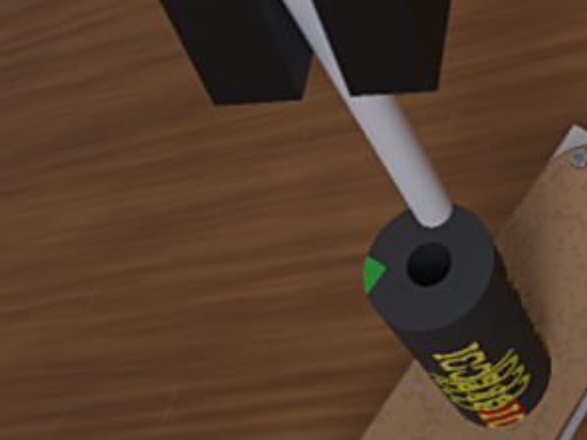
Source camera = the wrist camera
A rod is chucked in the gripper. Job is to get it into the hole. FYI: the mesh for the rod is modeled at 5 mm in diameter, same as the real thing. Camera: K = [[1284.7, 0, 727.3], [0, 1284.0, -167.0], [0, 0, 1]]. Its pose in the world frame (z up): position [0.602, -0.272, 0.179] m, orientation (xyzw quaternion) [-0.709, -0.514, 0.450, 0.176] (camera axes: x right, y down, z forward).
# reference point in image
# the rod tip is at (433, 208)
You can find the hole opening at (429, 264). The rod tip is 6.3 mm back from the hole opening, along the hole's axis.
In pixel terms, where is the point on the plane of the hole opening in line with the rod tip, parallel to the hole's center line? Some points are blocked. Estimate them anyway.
(443, 225)
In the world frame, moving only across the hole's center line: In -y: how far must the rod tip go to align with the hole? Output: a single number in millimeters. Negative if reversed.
2.3
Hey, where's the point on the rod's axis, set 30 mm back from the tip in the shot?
(379, 113)
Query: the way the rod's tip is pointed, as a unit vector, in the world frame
[-0.30, -0.39, -0.87]
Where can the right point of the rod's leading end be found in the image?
(452, 208)
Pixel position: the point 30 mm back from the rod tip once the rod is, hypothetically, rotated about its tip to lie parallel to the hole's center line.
(378, 115)
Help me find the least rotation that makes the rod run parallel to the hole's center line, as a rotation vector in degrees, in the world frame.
[0, 0, 0]
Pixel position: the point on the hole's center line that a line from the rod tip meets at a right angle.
(418, 248)
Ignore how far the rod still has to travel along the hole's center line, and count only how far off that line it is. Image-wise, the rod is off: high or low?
High
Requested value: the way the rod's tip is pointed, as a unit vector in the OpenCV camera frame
[0.04, 0.61, 0.79]
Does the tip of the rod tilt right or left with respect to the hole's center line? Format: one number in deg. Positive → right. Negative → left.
0
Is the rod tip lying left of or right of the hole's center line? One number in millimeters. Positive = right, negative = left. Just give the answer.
1.3
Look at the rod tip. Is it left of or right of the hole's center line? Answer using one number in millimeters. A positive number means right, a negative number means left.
1.3
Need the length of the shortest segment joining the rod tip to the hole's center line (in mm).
5.6 mm
